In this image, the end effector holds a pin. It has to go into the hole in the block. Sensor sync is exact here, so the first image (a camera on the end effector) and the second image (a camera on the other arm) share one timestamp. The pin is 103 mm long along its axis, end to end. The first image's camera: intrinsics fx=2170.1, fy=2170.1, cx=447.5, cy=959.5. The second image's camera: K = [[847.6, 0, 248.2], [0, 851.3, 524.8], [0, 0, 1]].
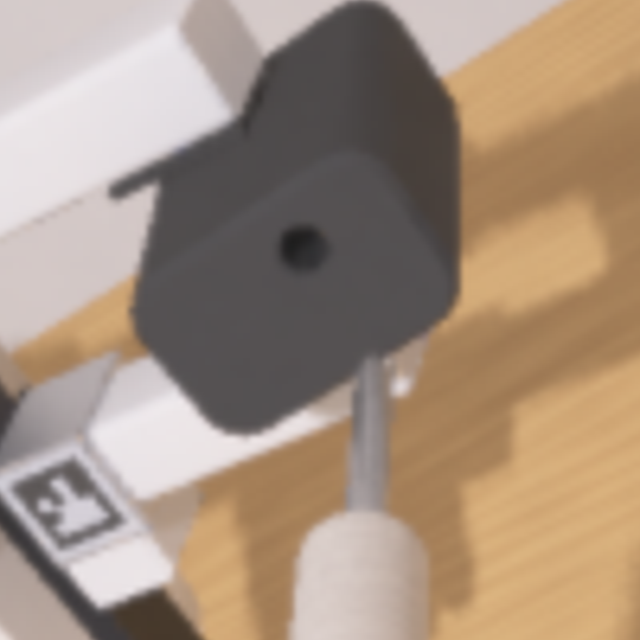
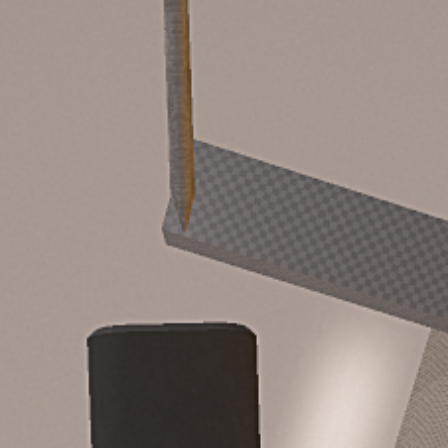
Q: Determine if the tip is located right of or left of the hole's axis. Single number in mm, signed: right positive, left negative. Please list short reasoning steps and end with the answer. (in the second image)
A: Tip at [184, 231], hole at [147, 351]
Gap along the axis ≈ 19.6 mm
Pushed straight in, it lands at [188, 356]
Its miss has a component of 40.9 px right
Scale that way ≈ 6.46 px/mm
Offset = 40.9 / 6.46 = 6.3 mm
Final answer: 6.3
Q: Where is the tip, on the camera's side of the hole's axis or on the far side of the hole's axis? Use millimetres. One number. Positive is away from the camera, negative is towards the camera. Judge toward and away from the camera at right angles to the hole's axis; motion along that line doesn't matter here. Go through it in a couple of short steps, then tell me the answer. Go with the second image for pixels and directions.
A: The second image: tip at [184, 231], hole at [147, 351]
The first image: tip at [375, 352], hole at [304, 251]
Let g be the gap along the axis, d the offset away from the second image's camera, and s the offset to the right in the second image
s ≈ 6.3 mm
In the second image it looks 18.4 mm out along the axis: 0.99 g - 0.17 d = 18.4
In the first image it looks 8.3 mm across the axis (right is positive): 0.71 d + 0.7 s = 8.3
Solving: g = 19.5 mm, d = 5.5 mm
Final answer: 5.5
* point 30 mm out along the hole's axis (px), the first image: [289, 384]
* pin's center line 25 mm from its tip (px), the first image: [368, 477]
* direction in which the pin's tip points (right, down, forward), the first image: [0.00, -0.68, 0.74]
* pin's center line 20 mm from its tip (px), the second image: [179, 102]
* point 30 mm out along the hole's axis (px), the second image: [140, 150]
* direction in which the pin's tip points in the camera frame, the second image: [0.03, 1.00, 0.04]
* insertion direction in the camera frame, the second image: [0.03, 1.00, 0.04]
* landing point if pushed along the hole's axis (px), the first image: [379, 268]
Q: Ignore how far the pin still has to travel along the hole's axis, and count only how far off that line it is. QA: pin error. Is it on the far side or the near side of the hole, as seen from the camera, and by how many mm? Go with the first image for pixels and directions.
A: Far side, 1.0 mm
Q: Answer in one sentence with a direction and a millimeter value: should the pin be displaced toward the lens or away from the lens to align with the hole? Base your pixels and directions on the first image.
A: It should be displaced 1.0 mm toward the lens.
